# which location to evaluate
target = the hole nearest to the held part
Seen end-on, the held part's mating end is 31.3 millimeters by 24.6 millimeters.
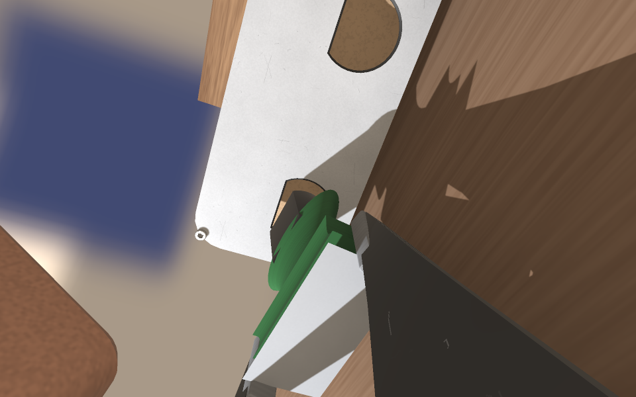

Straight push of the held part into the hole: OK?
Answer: Not yet. Swing the held part's rear end 7° left and 2° toward the camera, pivoting on its leading end. Roll it 11° counterclockwise, as seen from its rear end. Shift the held part 1.2 mm right and 1.9 mm toward the camera. Then push it straight in.
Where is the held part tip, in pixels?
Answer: [296, 216]
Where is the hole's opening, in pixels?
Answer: [298, 210]
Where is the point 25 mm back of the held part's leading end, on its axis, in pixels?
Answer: [302, 241]
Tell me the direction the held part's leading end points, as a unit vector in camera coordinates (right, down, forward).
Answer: [-0.16, -0.41, 0.90]
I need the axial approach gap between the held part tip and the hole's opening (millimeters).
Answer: 3.8 mm
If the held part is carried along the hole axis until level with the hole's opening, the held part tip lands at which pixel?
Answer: [296, 213]
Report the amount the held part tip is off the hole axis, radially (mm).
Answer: 2.2 mm
